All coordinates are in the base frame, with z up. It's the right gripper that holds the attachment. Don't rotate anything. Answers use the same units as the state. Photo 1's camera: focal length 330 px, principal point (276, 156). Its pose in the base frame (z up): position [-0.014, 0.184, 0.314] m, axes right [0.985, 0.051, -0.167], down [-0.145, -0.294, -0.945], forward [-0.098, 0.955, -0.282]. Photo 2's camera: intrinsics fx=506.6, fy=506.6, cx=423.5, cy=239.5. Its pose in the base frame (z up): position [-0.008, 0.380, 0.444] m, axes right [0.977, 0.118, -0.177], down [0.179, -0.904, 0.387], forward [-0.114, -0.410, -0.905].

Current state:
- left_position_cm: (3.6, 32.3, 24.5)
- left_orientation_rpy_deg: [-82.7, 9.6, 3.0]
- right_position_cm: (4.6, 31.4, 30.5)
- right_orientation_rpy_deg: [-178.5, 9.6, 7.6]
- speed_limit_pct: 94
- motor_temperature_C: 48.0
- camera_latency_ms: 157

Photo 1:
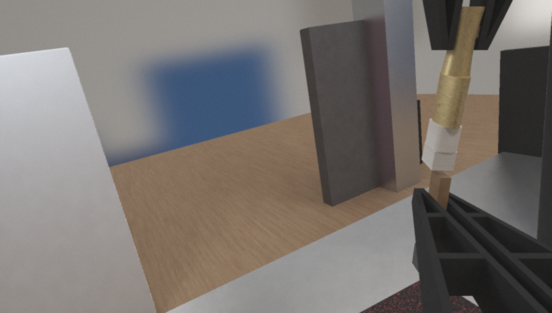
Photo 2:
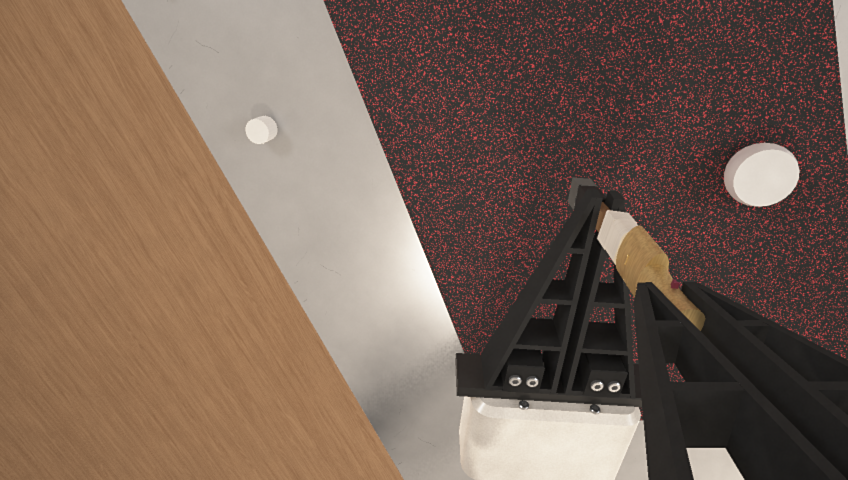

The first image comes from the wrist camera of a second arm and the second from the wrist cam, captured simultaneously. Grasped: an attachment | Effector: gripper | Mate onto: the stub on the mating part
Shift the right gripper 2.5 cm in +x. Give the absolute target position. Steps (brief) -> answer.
Now at (4.6, 31.4, 30.5)
Move by (2.5, 0.0, 0.0)
x: 4.6 + 2.5 = 7.1
y: 31.4 + 0.0 = 31.4
z: 30.5 + 0.0 = 30.5
So: (7.1, 31.4, 30.5)
